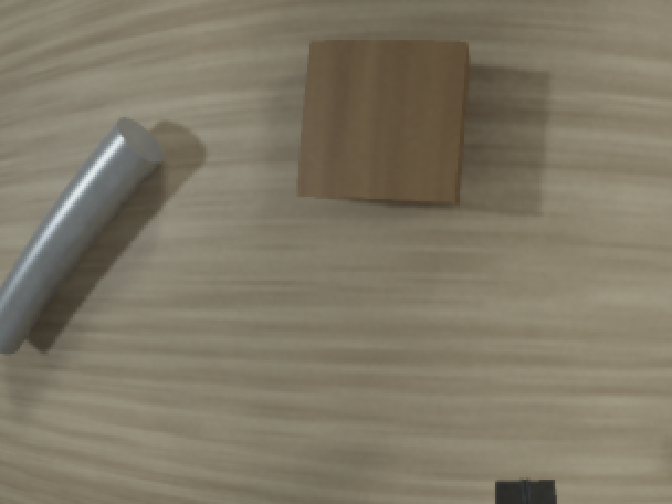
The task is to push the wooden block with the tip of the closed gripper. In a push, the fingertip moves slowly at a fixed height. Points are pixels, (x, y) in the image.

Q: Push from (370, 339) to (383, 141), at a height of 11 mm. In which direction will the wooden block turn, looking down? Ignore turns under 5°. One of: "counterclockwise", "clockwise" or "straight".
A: straight
